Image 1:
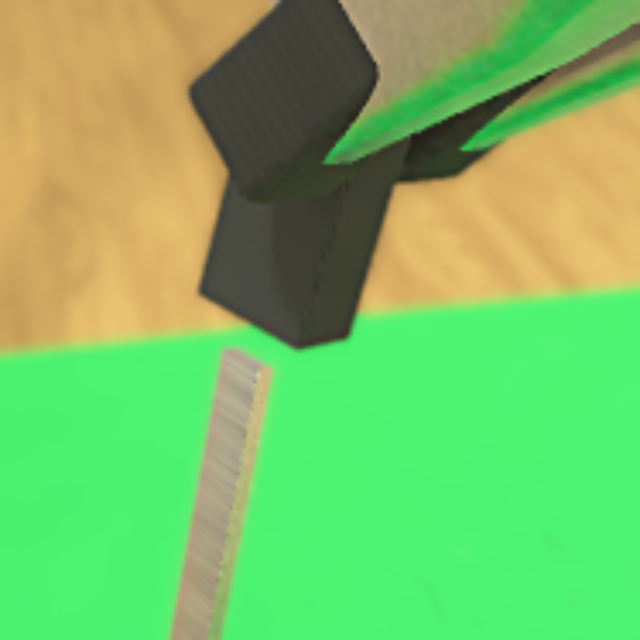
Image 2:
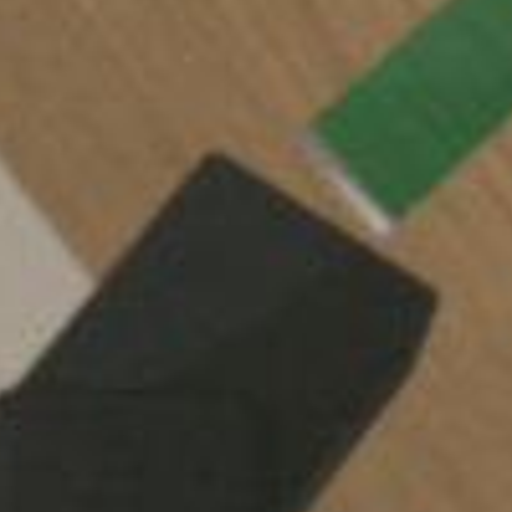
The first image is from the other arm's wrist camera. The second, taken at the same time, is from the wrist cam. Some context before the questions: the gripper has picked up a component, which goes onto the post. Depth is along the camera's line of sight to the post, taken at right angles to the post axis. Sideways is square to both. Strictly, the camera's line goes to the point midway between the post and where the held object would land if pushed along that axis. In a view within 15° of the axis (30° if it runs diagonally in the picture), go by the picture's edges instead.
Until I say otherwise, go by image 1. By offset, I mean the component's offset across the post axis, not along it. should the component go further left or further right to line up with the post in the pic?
further left

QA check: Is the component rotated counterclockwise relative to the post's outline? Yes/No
Yes

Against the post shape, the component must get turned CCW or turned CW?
CW

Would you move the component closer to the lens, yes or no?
No

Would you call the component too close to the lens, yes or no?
Yes

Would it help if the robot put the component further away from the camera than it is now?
Yes

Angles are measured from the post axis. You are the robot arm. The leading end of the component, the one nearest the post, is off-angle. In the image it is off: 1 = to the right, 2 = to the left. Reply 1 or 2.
2

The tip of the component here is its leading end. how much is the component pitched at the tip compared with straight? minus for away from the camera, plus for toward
-7°
